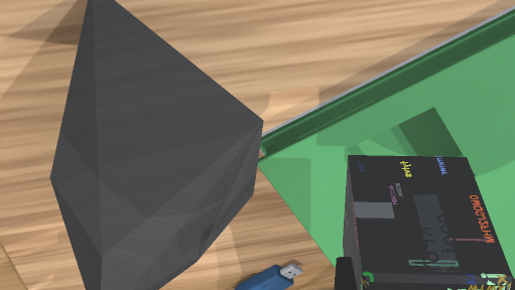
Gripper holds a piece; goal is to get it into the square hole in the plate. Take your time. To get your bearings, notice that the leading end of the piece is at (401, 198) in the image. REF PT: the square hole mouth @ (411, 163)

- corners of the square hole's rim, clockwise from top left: (345, 149), (434, 106), (475, 176), (390, 215)
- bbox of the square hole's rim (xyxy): [345, 106, 475, 215]
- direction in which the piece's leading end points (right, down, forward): [0.03, -0.42, 0.91]
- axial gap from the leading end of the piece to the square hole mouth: 32.8 mm
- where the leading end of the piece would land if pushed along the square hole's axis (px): (382, 128)
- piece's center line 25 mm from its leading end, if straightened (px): (420, 270)
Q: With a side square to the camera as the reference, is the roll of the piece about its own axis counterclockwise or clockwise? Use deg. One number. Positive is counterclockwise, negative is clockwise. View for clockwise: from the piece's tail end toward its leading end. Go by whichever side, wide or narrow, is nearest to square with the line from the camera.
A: -14
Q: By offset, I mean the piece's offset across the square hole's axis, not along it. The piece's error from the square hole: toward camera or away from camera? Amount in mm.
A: Toward camera, 16.0 mm.
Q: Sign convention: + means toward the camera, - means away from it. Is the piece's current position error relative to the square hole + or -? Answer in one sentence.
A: The error is +.
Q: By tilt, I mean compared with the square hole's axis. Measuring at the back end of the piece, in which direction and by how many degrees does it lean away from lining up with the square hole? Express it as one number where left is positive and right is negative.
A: +2°
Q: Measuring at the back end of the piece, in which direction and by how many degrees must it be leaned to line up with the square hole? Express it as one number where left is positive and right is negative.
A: -2°
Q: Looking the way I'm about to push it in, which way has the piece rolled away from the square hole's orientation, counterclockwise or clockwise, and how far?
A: Clockwise, 31°.
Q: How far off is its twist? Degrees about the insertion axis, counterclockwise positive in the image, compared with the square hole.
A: -31
